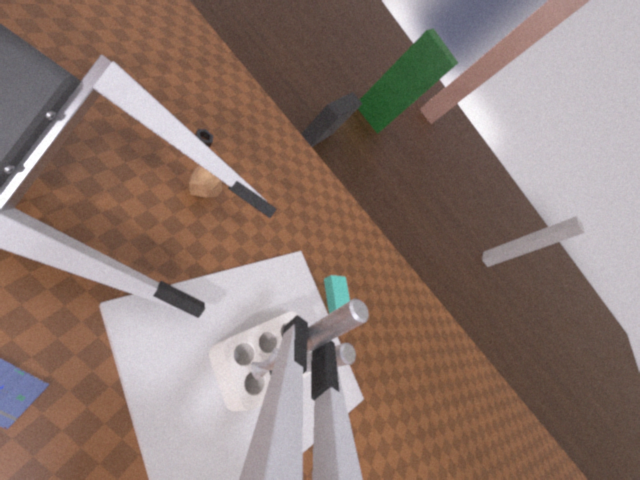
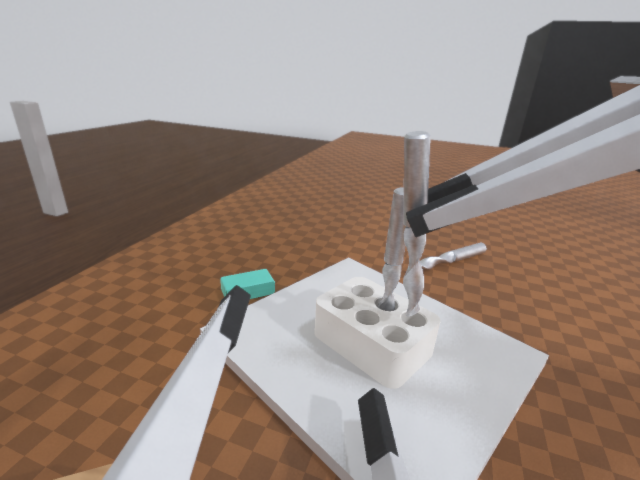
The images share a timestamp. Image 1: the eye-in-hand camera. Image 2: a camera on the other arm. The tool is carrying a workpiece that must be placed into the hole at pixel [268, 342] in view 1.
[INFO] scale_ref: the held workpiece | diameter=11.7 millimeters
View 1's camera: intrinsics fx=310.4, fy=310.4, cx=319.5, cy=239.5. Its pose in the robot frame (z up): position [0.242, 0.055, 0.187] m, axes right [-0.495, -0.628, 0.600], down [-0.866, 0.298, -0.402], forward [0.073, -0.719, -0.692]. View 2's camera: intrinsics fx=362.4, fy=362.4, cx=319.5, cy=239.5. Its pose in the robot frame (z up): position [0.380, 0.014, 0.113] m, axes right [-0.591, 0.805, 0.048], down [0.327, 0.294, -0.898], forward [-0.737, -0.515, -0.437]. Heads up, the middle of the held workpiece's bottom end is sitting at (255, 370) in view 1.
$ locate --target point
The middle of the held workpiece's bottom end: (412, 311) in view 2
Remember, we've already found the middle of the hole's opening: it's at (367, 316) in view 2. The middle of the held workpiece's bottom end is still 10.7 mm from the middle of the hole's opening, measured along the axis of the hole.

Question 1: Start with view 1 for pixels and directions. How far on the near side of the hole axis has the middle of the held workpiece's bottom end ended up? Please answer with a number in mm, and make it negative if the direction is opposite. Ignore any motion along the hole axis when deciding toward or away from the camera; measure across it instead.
20.7
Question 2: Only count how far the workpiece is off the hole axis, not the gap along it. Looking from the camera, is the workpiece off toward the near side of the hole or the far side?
Near side
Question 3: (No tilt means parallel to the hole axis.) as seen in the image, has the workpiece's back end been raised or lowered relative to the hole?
it's been raised.
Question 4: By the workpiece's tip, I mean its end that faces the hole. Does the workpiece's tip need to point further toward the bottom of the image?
No
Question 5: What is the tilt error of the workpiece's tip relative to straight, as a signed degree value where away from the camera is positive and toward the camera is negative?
-3°
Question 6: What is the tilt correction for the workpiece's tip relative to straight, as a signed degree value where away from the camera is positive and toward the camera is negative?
+3°
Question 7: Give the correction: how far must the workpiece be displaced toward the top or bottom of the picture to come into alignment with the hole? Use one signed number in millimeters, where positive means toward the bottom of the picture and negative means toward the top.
-15.8 mm
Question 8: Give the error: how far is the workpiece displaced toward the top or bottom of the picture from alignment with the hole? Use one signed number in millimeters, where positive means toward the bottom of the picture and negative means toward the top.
+15.8 mm
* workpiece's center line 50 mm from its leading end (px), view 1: (296, 346)
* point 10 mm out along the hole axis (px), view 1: (275, 339)
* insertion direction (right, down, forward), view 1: [-0.60, 0.40, 0.69]
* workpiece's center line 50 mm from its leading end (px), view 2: (414, 237)
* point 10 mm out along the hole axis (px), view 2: (369, 303)
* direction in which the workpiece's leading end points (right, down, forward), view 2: [0.10, 0.88, 0.47]
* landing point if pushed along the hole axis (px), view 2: (409, 325)
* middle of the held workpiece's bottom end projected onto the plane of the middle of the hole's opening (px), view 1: (248, 372)
